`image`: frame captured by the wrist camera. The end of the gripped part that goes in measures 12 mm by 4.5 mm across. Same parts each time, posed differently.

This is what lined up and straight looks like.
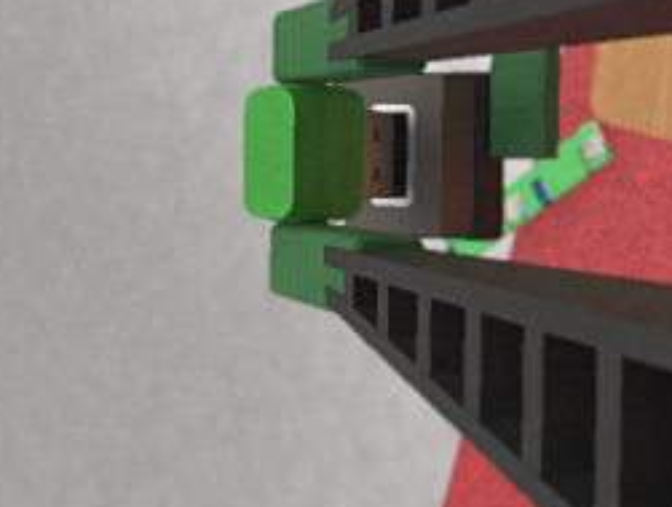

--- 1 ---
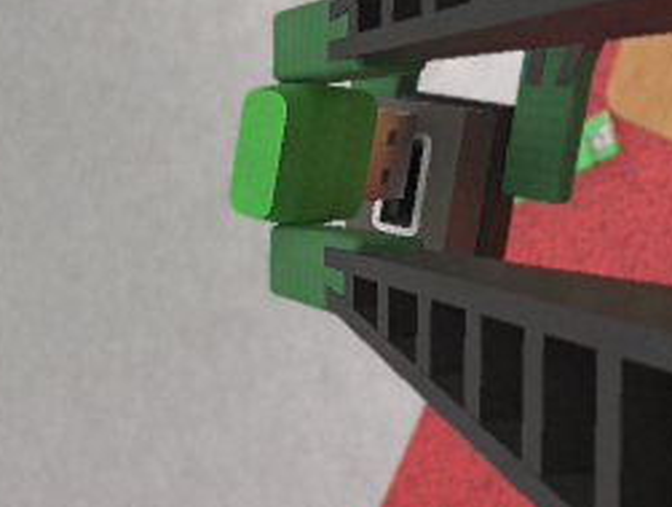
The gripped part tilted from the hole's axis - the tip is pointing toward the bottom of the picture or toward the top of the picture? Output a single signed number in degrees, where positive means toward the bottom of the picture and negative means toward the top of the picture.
-0.3

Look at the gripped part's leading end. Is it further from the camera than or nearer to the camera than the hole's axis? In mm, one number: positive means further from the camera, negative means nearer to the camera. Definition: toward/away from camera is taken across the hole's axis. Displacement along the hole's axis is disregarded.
-0.1

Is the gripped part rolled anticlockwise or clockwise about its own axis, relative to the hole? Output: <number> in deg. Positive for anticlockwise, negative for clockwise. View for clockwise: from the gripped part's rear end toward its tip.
-2.4

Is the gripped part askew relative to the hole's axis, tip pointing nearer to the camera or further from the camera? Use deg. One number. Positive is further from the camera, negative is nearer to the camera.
-8.8

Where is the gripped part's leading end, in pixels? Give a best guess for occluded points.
[398, 153]

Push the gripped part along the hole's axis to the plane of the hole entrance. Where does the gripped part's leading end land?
[402, 153]

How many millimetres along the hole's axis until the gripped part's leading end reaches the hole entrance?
1.4 mm

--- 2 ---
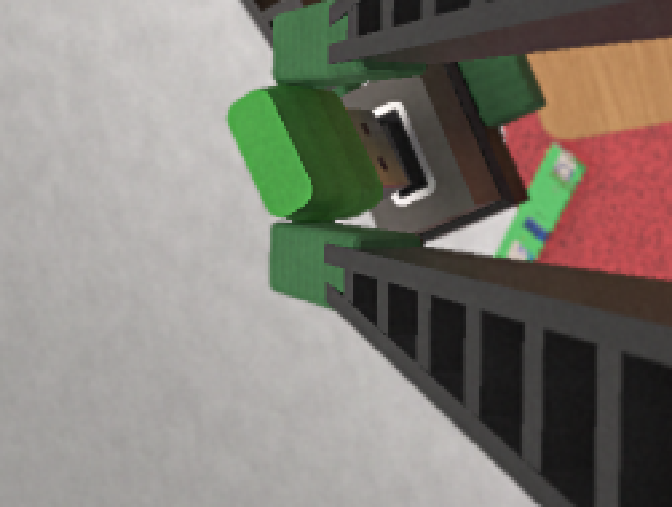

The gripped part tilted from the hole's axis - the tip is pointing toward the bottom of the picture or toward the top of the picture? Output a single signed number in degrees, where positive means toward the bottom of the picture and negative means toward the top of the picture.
+2.5

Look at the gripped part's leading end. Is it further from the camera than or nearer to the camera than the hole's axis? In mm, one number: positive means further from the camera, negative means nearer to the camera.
+0.2

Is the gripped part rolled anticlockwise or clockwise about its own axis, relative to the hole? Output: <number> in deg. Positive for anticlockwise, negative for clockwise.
+5.2

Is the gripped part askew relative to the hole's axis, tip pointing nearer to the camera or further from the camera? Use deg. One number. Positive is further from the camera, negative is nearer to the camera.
-2.4

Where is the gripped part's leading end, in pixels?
[378, 154]

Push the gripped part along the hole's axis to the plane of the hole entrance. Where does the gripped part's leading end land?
[396, 152]

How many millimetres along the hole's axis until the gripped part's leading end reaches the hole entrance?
7.0 mm

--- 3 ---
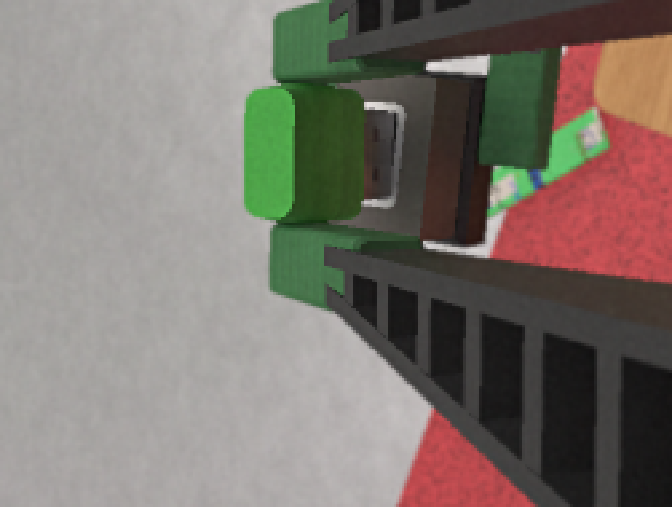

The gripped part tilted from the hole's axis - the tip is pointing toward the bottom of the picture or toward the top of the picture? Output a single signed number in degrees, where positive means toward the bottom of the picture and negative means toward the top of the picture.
0.0

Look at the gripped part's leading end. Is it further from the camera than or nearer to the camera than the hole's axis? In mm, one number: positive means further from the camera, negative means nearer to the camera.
-0.2

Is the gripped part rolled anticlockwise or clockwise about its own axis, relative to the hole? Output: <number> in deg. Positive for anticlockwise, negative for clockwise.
+5.6

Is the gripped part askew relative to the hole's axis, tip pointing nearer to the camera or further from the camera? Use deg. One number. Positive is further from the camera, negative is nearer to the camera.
0.0

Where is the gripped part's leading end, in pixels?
[378, 154]

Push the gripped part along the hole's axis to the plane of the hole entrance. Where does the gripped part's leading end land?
[379, 154]

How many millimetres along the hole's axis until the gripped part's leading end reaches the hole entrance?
0.1 mm

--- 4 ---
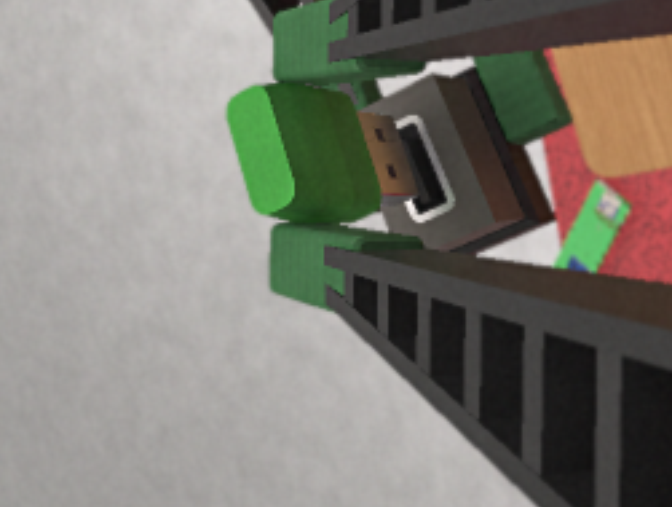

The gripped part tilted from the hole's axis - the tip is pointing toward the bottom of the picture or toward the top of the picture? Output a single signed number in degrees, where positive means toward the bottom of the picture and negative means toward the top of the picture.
+2.6

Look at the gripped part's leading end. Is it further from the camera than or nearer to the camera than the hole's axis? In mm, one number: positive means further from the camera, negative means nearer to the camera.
+1.5

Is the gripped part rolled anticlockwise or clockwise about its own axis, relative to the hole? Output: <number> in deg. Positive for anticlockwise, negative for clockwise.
-2.0

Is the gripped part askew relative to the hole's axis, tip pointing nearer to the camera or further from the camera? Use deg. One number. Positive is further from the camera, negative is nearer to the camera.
-6.9

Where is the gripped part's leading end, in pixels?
[393, 161]

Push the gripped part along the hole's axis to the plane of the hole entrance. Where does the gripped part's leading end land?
[406, 161]

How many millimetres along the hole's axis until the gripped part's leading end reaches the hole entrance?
4.4 mm

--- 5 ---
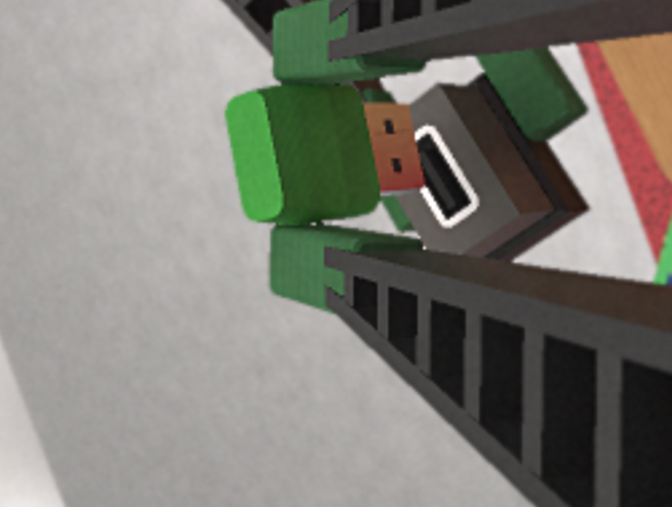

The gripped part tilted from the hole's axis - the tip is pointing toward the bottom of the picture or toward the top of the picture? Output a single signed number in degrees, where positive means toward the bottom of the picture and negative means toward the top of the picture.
-1.0

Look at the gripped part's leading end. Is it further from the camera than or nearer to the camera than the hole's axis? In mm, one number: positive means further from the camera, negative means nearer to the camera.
-0.6

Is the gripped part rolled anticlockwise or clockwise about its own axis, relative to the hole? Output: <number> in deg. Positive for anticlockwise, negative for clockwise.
-20.9

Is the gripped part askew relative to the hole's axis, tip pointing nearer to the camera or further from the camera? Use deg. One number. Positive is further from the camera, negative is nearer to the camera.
-6.8

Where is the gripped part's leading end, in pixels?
[404, 148]

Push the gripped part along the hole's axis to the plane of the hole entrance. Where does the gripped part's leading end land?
[440, 148]

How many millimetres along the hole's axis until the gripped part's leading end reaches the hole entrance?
10.8 mm

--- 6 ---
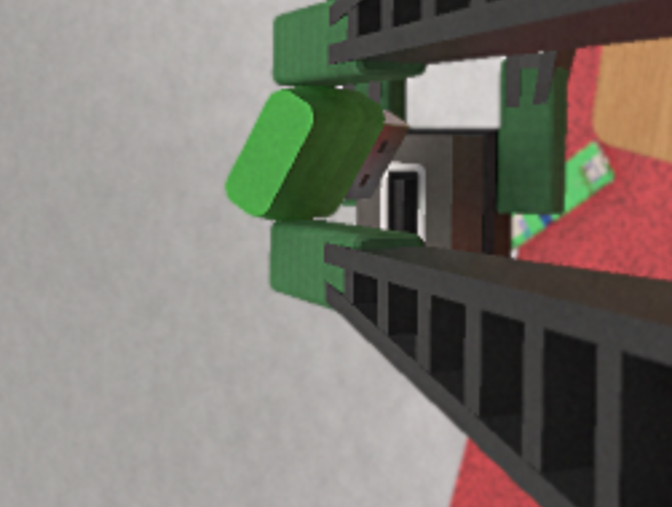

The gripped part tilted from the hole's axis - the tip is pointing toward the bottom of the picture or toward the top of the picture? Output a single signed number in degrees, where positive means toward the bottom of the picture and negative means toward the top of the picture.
0.0

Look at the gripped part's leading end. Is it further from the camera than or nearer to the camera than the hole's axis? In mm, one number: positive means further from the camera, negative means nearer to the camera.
-0.5

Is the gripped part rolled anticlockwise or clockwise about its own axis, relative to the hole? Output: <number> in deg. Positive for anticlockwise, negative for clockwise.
-30.2

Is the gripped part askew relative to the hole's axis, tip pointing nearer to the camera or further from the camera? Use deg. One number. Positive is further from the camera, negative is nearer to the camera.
0.0

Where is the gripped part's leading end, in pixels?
[378, 155]

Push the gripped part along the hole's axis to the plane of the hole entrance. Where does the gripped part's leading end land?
[403, 155]

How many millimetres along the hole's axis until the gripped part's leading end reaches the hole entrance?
8.6 mm

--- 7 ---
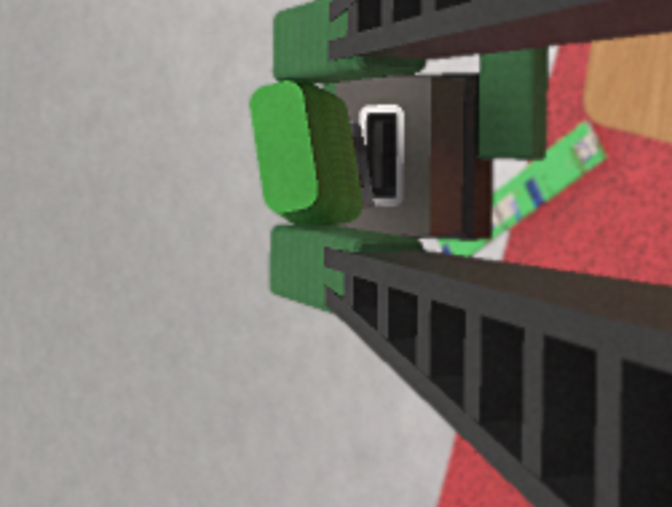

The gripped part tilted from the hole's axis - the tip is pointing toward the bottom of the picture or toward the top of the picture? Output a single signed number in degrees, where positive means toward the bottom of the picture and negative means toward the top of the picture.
+5.1

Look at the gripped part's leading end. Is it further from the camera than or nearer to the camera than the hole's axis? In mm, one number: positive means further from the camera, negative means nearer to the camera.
+1.9

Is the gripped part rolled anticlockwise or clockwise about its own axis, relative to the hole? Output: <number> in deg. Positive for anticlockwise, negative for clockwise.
+12.5

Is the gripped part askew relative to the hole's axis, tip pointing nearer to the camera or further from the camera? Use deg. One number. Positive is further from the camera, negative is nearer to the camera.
+10.5

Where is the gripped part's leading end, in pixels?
[353, 168]

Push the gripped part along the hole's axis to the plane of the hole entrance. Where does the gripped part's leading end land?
[369, 168]

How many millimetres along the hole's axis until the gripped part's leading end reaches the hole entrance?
5.4 mm
